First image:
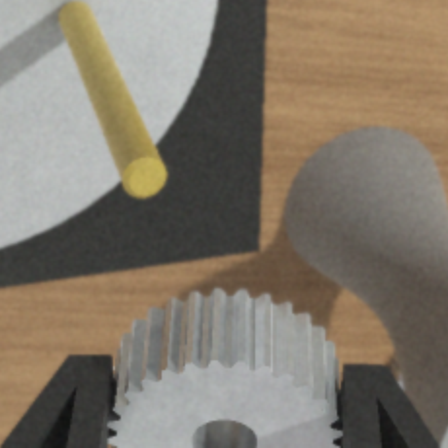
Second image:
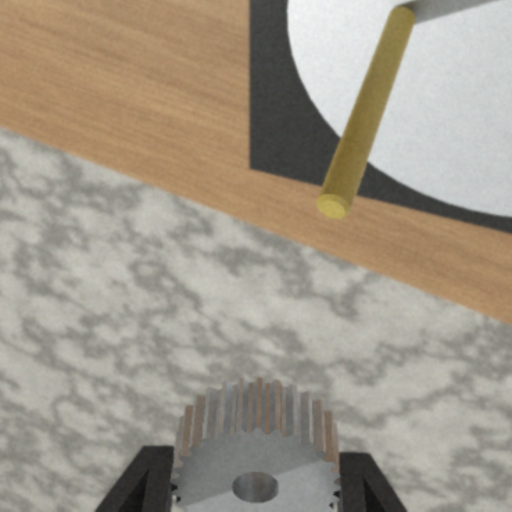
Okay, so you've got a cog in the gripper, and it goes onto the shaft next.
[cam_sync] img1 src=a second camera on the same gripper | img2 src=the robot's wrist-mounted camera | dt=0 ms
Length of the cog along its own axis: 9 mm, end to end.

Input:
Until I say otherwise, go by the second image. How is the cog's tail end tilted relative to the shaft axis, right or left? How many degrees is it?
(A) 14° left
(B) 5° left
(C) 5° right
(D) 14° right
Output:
D
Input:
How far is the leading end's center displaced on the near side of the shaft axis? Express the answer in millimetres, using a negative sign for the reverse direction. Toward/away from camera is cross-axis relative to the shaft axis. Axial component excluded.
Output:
-1.9
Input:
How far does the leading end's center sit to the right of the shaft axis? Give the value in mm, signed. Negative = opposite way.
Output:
+1.0
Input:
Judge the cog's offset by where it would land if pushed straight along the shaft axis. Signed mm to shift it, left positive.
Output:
1.0 mm
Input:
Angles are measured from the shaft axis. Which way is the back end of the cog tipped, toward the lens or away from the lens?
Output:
Toward the lens
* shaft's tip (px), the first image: (145, 180)
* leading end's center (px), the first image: (226, 368)
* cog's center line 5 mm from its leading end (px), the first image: (225, 409)
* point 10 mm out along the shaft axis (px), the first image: (162, 219)
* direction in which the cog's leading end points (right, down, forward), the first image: [0.02, -0.50, 0.87]
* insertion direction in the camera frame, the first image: [-0.28, -0.28, 0.92]
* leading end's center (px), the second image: (257, 435)
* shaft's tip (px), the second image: (332, 209)
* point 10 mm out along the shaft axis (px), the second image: (316, 253)
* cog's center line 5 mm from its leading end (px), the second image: (256, 464)
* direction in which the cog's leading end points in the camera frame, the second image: [0.02, -0.50, 0.87]
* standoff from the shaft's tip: 42.6 mm
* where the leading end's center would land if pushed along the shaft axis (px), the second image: (335, 218)
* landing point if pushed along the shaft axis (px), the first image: (140, 167)
